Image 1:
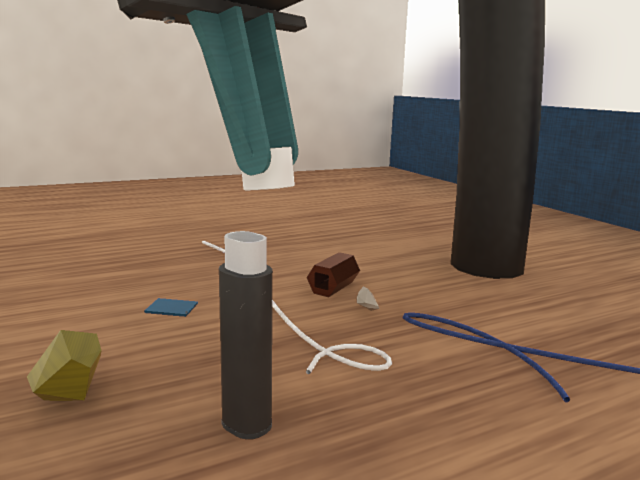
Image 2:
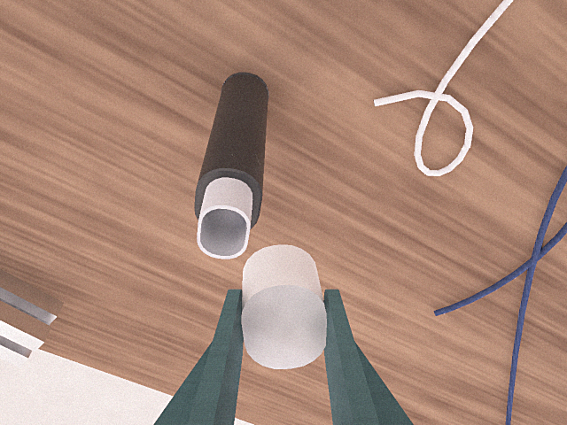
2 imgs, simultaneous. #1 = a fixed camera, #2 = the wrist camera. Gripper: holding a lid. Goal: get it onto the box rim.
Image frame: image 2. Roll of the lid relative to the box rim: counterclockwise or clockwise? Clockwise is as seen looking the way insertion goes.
counterclockwise
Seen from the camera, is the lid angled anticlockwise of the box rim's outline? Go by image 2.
Yes
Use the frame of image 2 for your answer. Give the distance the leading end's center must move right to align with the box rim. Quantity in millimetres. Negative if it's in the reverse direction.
-17
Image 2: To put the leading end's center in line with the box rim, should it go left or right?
left
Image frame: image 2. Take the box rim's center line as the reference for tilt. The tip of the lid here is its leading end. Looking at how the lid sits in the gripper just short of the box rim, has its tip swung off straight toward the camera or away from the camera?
Its tip has swung 10° away from the camera.
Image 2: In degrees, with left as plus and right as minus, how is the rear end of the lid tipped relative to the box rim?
-2°
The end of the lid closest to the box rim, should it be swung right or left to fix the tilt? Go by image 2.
It should be swung right.
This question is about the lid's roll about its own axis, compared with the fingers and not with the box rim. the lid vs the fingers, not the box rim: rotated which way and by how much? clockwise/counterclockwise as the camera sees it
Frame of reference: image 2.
counterclockwise, 4°
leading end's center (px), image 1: (269, 187)
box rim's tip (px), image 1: (245, 236)
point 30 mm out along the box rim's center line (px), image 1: (244, 170)
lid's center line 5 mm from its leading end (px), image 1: (268, 177)
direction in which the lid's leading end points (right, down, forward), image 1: [0.08, 0.98, 0.16]
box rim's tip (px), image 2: (223, 233)
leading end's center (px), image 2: (280, 284)
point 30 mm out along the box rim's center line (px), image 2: (211, 309)
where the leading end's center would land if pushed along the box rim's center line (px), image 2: (281, 236)
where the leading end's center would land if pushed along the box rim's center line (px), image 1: (268, 229)
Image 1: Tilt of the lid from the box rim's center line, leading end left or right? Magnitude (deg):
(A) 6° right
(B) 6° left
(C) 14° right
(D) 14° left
A
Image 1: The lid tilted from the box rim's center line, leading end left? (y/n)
no
